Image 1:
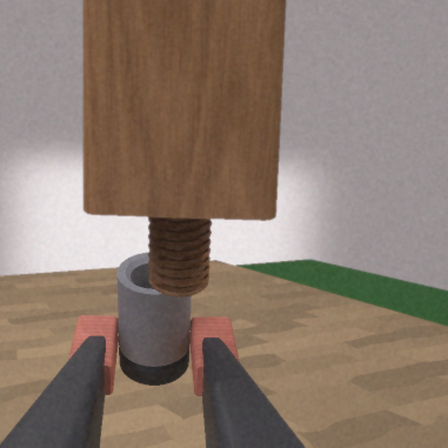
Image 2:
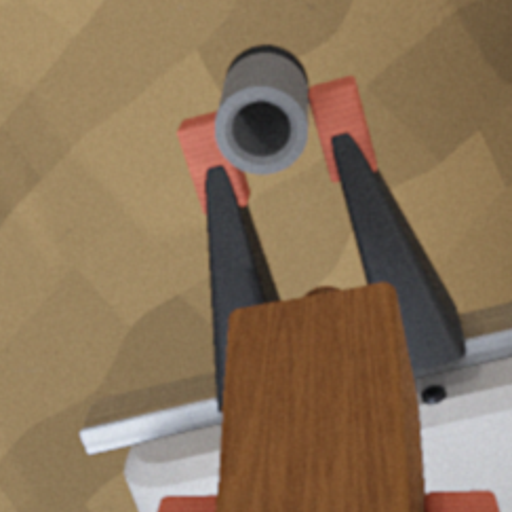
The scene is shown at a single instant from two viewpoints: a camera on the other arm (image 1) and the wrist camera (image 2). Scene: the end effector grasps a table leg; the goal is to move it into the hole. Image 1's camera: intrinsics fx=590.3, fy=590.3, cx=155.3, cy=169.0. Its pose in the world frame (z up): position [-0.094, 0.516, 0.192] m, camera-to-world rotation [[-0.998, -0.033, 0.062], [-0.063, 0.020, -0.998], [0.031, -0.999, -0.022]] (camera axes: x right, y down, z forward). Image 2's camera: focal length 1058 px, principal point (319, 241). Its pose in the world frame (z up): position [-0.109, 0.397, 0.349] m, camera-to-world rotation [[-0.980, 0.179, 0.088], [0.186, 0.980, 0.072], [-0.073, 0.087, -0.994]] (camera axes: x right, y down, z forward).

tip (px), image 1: (178, 280)
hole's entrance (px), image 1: (154, 271)
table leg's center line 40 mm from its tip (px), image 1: (184, 27)
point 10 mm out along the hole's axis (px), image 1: (154, 231)
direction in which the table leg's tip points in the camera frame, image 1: [0.00, 0.92, 0.38]
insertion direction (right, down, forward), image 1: [0.00, 0.91, 0.41]
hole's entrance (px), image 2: (261, 131)
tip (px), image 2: (326, 309)
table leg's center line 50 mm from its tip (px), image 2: (327, 505)
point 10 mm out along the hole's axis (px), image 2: (258, 153)
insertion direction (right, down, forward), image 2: [0.00, -0.46, 0.89]
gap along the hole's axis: 16.8 mm
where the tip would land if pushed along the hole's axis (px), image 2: (325, 262)
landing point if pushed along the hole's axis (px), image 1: (176, 362)

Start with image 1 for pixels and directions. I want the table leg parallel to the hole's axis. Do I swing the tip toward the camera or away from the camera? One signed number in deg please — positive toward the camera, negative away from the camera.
-2

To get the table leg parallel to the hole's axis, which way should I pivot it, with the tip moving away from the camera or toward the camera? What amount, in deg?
away, 2 degrees

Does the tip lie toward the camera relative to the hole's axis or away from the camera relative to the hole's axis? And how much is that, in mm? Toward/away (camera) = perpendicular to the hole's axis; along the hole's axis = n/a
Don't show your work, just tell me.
toward, 27.6 mm

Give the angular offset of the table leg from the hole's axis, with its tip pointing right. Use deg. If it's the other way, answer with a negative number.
0

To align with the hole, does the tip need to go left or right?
left
